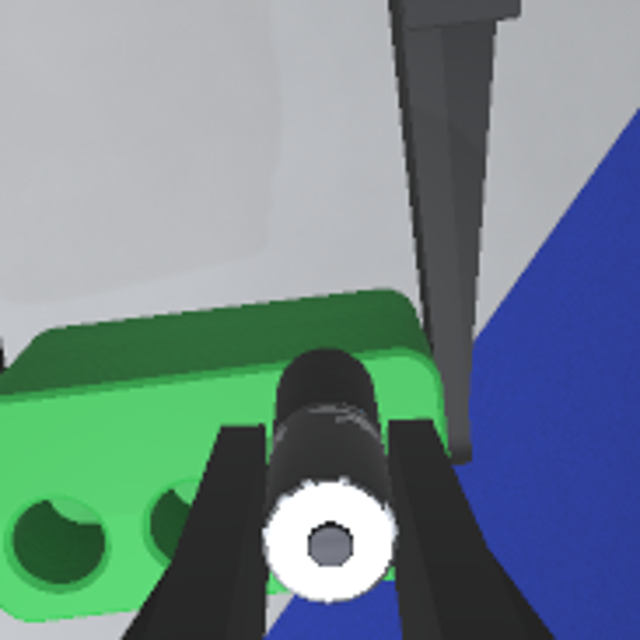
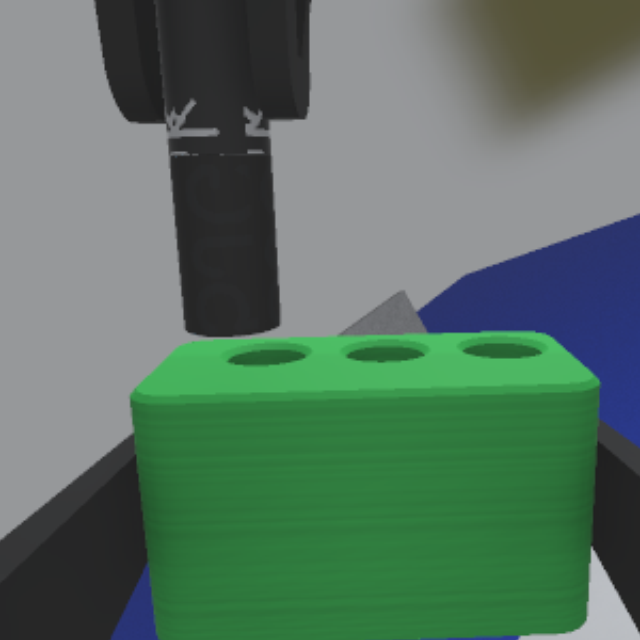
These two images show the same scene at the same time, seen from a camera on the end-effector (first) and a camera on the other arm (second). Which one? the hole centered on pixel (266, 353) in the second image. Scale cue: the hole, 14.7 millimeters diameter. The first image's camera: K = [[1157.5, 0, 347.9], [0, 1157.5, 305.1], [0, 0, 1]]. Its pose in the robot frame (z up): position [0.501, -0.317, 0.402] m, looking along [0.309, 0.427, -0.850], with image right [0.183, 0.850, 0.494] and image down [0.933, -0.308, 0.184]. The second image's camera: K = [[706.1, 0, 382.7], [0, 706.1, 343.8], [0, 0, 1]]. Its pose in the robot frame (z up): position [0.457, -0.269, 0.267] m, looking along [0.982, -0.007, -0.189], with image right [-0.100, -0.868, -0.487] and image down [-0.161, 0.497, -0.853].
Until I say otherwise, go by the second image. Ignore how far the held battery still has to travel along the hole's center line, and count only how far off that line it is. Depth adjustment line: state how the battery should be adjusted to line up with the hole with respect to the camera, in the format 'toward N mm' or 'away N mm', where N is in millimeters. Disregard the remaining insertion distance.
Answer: away 22.1 mm
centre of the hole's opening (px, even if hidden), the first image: [333, 511]
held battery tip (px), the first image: [325, 394]
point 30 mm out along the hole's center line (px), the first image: [336, 602]
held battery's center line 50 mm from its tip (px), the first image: [330, 542]
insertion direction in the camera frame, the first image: [-0.03, -0.23, 0.97]
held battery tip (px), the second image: [233, 327]
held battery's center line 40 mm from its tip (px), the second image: [212, 44]
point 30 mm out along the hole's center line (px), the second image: [256, 188]
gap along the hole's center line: 10.0 mm
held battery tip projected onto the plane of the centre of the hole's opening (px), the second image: [238, 390]
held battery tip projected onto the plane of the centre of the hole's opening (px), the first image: [324, 374]
